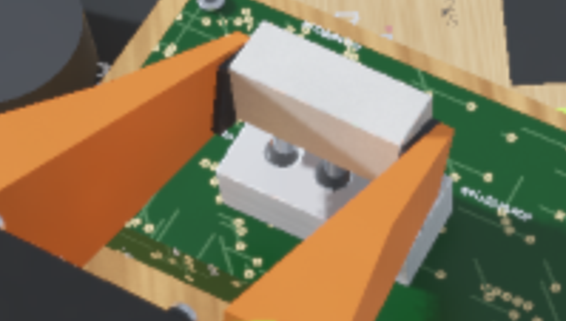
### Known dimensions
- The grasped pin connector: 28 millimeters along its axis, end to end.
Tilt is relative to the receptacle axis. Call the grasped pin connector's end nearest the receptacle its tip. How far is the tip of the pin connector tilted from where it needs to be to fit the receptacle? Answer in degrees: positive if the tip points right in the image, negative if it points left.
-2°
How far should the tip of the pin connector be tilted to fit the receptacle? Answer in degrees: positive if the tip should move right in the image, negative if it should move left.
+2°
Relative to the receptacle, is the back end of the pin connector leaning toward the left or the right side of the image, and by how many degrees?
Toward the right side, 2 degrees
